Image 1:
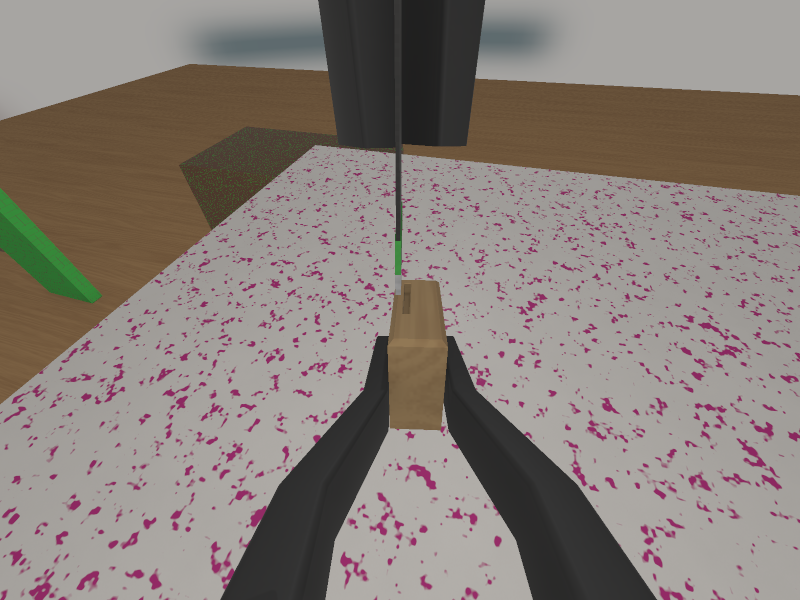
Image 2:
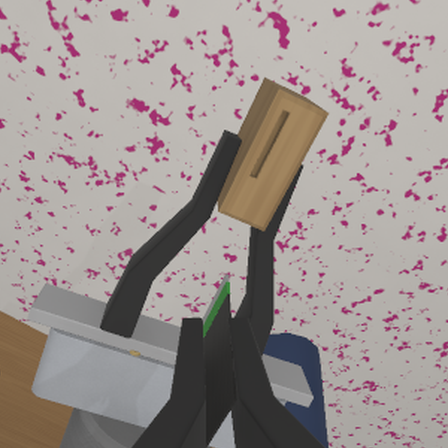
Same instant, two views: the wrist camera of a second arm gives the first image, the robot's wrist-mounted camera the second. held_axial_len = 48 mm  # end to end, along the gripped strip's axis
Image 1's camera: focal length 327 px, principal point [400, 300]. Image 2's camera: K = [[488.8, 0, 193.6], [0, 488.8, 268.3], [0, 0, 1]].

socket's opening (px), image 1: [406, 297]
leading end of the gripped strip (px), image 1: [399, 267]
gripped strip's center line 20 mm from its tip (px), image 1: [398, 159]
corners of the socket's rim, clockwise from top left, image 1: [404, 283], [410, 283], [409, 313], [402, 313]
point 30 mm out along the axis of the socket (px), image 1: [407, 213]
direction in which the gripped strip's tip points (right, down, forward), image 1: [0.00, 0.84, 0.54]
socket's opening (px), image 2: [269, 145]
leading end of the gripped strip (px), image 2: [212, 302]
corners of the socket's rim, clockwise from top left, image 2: [283, 110], [289, 113], [256, 178], [250, 176]
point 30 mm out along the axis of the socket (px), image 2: [285, 171]
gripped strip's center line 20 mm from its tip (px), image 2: [213, 345]
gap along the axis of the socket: 30.3 mm
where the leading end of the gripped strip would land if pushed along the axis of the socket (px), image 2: [210, 258]
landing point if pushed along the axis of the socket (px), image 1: [399, 381]
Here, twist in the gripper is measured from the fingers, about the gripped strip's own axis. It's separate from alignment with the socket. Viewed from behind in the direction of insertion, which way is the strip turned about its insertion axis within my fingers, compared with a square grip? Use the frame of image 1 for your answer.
Clockwise
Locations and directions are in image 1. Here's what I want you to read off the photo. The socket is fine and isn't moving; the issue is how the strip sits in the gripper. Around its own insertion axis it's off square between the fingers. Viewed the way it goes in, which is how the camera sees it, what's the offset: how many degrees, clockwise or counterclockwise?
23 degrees clockwise
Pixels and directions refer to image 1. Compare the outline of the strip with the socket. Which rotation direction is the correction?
Clockwise
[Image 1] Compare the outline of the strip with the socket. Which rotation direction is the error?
Counterclockwise
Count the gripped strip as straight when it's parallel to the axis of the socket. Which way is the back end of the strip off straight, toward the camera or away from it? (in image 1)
Toward the camera, by 4°.
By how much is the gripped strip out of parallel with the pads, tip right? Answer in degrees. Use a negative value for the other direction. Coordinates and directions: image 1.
2
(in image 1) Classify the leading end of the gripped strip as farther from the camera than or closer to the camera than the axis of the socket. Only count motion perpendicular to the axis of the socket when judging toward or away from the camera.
closer
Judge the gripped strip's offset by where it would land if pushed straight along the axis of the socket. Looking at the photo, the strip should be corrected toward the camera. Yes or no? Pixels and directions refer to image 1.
No
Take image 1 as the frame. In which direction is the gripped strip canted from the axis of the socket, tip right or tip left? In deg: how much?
0°
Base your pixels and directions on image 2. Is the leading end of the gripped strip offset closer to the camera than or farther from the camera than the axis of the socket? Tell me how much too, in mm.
33.4 mm farther
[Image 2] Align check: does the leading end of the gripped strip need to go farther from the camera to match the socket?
no
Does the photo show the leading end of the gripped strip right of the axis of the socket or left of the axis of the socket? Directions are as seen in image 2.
left
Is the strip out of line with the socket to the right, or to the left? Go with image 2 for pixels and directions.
left
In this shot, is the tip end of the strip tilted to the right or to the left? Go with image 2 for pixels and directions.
It's tilted to the right.
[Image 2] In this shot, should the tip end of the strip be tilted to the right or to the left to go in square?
It should be tilted to the left.
